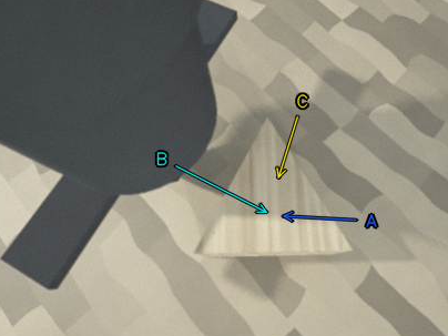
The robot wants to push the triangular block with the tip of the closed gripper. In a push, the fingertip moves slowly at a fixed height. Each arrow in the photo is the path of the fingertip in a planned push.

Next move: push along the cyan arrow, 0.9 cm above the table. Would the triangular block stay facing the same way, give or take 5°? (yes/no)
yes
